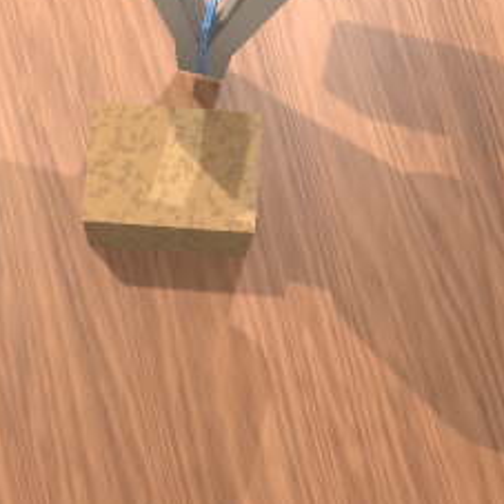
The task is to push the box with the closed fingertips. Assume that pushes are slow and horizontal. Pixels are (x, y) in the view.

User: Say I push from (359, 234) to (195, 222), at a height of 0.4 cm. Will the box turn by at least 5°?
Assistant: Yes.
